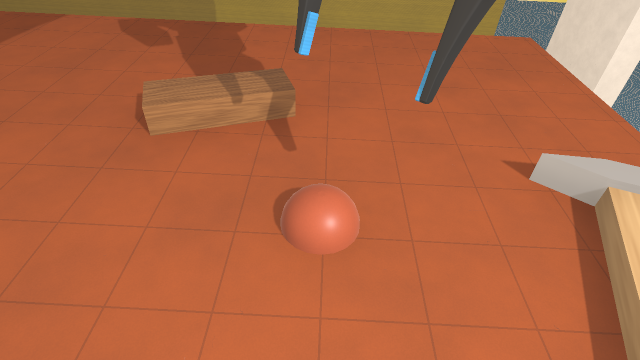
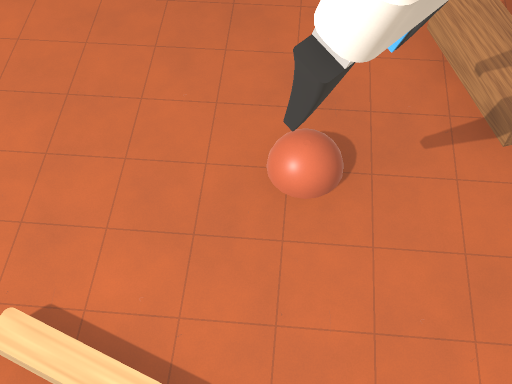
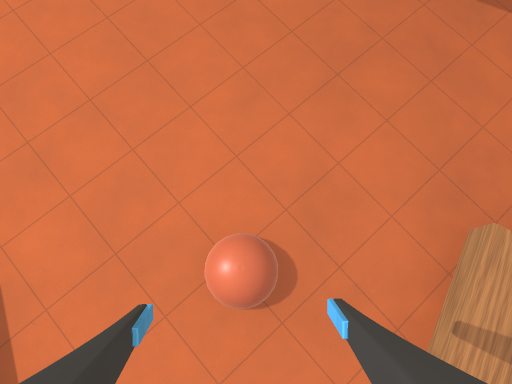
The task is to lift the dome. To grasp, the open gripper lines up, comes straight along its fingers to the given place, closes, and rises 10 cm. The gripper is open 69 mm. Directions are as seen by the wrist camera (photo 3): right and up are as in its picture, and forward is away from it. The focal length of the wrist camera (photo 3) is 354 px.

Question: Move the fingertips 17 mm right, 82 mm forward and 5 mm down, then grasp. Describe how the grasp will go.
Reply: A finger hits the dome on the way in.

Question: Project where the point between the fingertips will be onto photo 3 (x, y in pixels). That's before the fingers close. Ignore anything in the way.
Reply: [274, 274]

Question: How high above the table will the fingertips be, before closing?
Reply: 10 mm

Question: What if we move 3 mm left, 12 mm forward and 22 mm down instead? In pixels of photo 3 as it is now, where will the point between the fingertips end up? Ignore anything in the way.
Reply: [235, 350]

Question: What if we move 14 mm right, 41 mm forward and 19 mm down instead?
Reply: [272, 318]

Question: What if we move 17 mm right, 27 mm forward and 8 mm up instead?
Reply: [280, 273]
